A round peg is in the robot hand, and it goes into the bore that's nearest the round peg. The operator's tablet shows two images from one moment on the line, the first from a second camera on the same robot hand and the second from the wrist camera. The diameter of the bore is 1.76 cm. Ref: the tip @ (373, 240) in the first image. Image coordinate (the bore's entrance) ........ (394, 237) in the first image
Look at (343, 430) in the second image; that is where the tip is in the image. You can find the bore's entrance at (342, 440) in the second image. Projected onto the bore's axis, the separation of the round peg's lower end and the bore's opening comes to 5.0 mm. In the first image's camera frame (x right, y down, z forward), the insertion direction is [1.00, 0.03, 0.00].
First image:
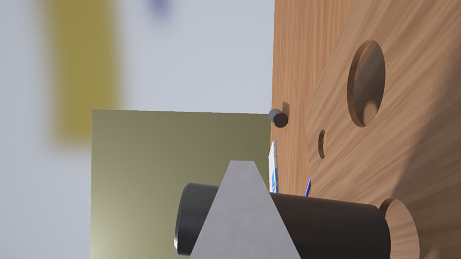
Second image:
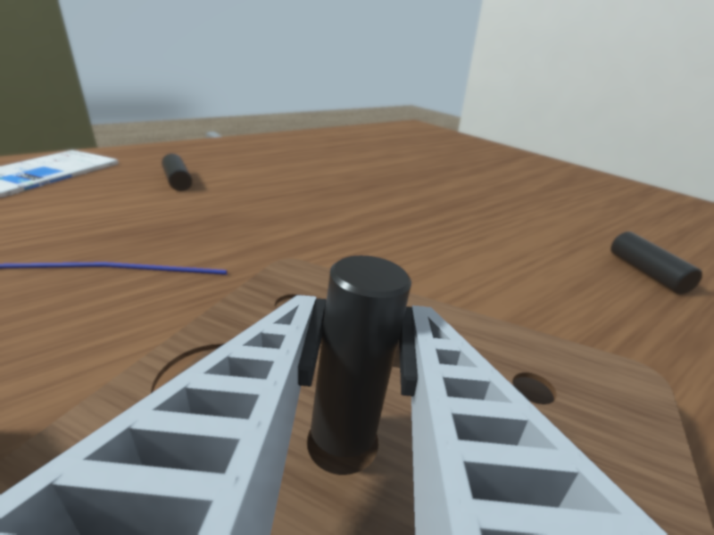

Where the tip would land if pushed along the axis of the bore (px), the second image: (342, 443)
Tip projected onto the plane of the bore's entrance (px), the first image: (396, 241)
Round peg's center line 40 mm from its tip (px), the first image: (194, 218)
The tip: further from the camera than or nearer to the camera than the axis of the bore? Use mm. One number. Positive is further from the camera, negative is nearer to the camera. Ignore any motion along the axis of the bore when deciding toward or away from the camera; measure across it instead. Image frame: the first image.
-0.4
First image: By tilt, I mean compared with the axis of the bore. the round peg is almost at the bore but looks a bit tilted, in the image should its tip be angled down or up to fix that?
its tip should be angled up.
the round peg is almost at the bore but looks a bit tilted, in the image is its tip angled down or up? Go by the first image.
its tip is angled down.
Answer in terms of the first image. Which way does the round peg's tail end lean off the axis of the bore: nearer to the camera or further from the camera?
Nearer
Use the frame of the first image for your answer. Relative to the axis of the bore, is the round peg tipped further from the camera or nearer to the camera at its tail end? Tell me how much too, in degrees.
Nearer, 2°
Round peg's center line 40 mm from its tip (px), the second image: (369, 284)
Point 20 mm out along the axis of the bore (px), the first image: (305, 235)
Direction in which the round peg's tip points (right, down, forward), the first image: [0.99, 0.12, 0.00]
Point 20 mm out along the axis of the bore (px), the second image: (346, 382)
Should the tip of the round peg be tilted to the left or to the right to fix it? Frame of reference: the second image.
The tip should be tilted to the right.
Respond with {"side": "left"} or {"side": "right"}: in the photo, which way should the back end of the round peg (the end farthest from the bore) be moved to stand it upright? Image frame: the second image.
{"side": "left"}
